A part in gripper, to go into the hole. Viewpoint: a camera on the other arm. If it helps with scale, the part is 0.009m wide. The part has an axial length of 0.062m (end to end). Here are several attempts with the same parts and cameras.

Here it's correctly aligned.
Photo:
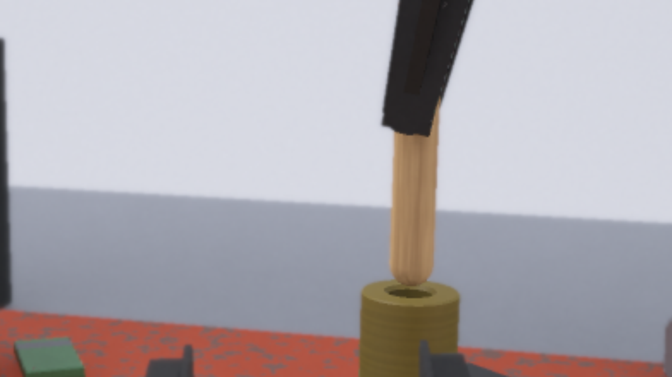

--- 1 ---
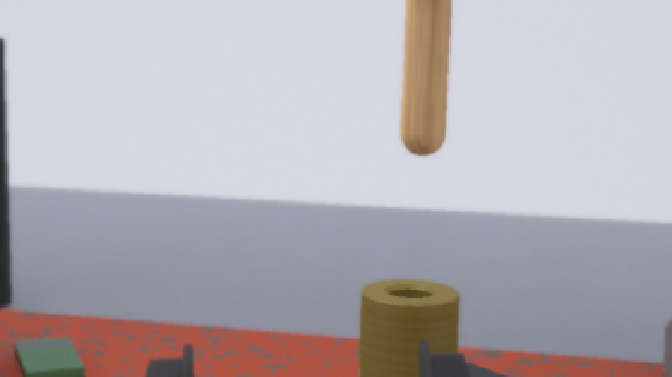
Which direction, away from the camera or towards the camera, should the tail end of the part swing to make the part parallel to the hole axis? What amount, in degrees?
7° towards
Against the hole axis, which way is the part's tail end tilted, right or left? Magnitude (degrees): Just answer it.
0°
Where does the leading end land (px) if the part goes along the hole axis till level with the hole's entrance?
x=416, y=296

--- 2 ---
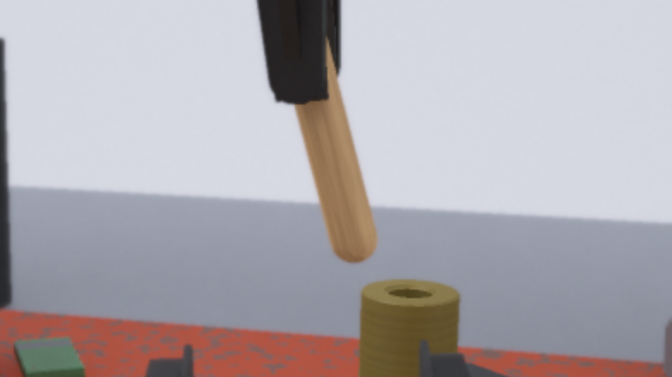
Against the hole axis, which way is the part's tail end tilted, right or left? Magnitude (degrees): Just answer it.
16° left
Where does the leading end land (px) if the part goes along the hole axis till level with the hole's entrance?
x=357, y=316

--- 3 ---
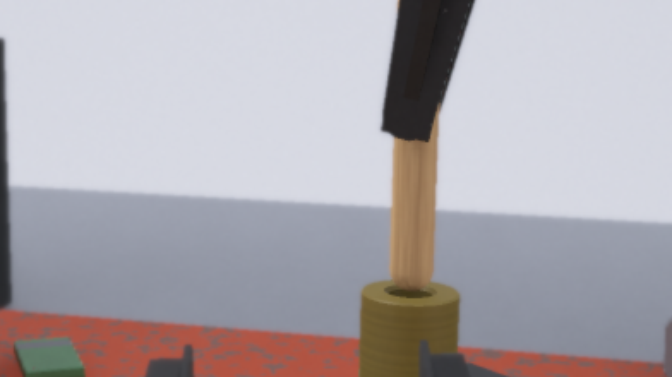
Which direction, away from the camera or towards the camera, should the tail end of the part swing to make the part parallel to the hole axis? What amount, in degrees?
0°
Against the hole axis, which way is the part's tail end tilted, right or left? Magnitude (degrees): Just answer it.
0°
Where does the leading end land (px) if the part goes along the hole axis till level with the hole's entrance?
x=410, y=291

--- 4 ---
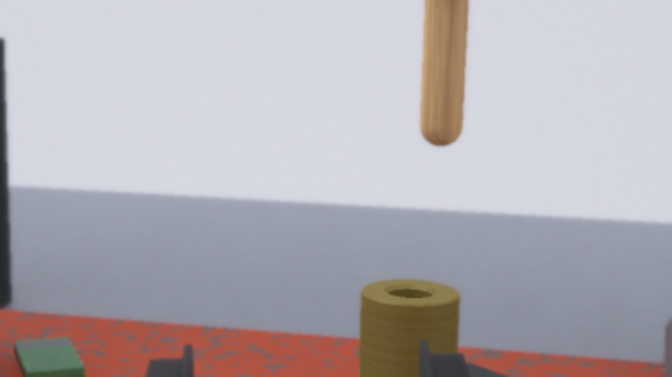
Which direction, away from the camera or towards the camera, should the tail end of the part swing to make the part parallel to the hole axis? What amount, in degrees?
0°
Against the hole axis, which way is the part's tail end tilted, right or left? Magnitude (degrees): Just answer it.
0°
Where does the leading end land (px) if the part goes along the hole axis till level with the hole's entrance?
x=434, y=279

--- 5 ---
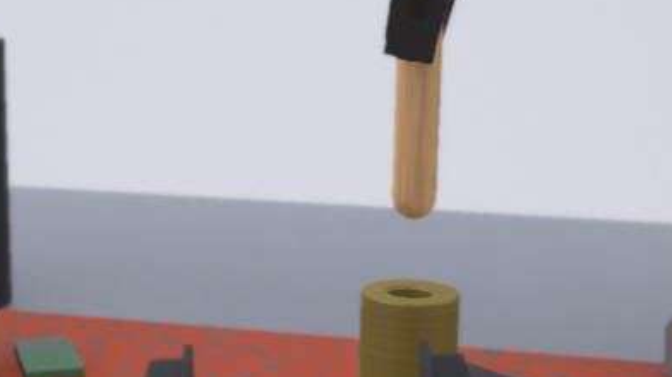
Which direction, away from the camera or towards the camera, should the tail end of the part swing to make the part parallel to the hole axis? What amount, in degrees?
0°
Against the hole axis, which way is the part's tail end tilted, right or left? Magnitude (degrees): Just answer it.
0°
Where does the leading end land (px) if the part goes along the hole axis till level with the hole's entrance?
x=410, y=291

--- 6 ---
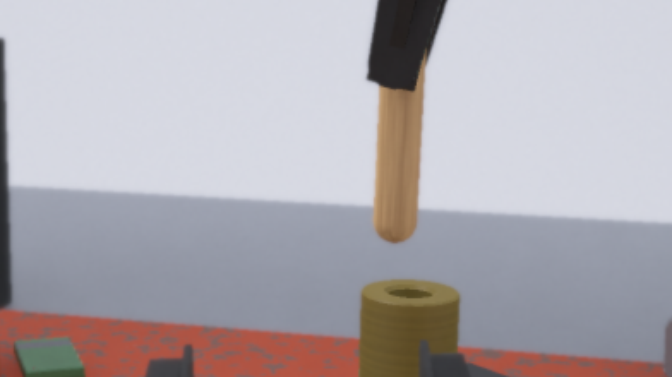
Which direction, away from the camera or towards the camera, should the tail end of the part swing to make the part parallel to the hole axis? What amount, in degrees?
0°
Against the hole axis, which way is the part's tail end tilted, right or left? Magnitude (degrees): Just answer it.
1° right
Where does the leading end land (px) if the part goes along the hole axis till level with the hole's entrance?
x=392, y=289

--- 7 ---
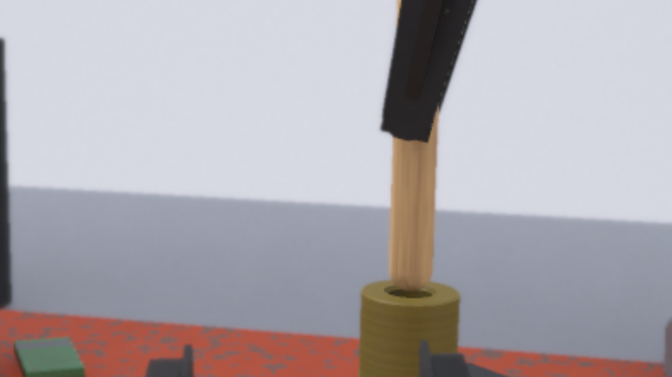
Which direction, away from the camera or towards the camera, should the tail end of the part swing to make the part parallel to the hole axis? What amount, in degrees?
0°
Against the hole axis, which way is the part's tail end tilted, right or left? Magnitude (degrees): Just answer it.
0°
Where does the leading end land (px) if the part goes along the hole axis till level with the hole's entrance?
x=409, y=291
